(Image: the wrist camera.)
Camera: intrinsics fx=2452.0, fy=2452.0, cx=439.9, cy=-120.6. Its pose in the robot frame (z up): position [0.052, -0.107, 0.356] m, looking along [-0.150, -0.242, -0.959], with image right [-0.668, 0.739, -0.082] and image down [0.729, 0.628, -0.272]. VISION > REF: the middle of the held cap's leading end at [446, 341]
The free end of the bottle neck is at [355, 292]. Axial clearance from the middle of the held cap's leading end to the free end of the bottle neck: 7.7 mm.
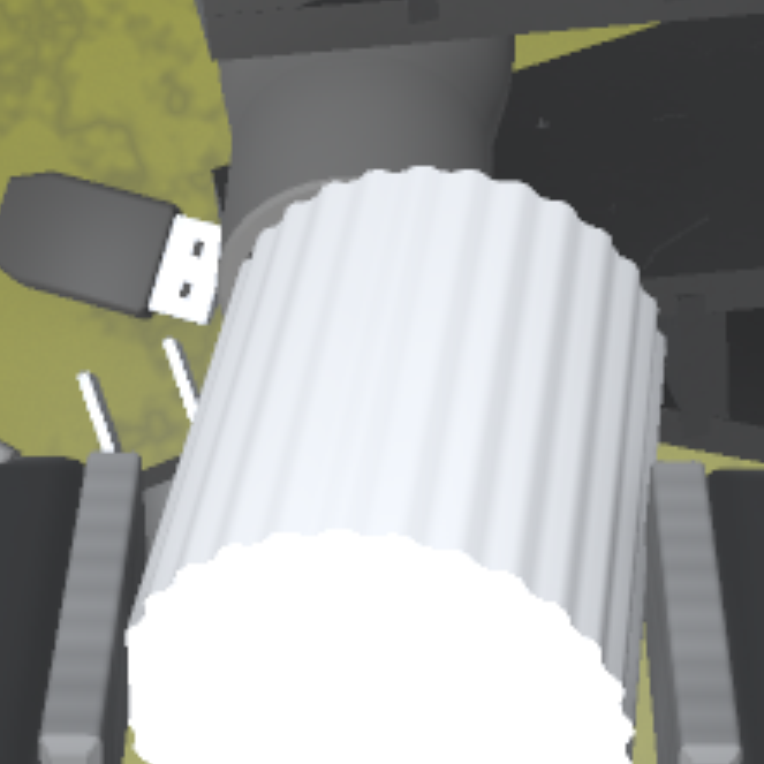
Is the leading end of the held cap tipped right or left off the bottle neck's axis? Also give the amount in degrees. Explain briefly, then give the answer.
Leading end at [446, 341]
20 mm back along its center line: [384, 656]
If it were straight, that would be at [447, 660]
The difference has a component of 63.3 px left
At about 23.65 px/mm, that's 63.3 / 23.65 = 2.7 mm
Its rear end leans asin(2.7 / 20) = 8° that way, so its leading end points right
So: right, 8 degrees
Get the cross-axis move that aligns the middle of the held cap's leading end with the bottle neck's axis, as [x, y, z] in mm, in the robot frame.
[5.0, -2.1, -2.1]
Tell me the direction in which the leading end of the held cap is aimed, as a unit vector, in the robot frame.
[-0.59, -0.43, -0.69]
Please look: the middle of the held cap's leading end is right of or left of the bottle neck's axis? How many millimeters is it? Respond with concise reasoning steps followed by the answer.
Leading end at [446, 341], bottle neck at [355, 292]
Gap along the axis ≈ 7.7 mm
Pushed straight on, it lands at [445, 241]
Its miss has a component of 89.0 px right
Scale that way ≈ 19.12 px/mm
Offset = 89.0 / 19.12 = 4.7 mm
So: right, 4.7 mm
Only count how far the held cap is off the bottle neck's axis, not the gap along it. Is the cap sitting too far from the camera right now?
No
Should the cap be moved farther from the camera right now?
Yes
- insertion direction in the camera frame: [0.00, -0.51, 0.86]
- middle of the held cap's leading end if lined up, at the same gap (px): [351, 393]
